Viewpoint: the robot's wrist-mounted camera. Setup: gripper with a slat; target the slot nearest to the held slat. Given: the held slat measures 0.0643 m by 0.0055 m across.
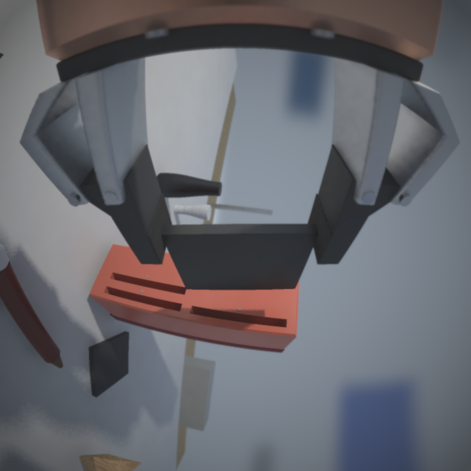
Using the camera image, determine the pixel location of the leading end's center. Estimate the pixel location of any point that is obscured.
[240, 285]
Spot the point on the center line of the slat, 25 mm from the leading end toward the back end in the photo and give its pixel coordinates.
[240, 264]
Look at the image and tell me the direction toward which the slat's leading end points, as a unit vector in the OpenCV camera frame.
[0.01, 0.60, 0.80]
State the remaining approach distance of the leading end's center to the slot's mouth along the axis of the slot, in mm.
24.1 mm
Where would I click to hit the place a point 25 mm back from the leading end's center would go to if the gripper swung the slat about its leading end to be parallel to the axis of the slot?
[241, 264]
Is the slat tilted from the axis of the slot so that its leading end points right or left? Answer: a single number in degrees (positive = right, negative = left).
0.9
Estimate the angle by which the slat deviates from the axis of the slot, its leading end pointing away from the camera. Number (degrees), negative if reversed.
0.4
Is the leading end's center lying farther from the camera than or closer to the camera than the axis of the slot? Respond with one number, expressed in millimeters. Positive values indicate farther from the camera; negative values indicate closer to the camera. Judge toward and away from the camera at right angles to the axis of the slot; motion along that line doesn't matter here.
11.6
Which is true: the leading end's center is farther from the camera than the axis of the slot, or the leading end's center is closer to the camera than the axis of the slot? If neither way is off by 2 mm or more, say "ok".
farther
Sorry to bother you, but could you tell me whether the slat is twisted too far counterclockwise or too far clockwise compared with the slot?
Counterclockwise
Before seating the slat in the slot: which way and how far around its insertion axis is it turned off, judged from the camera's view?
counterclockwise 8.7°
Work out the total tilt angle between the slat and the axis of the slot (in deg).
1.0
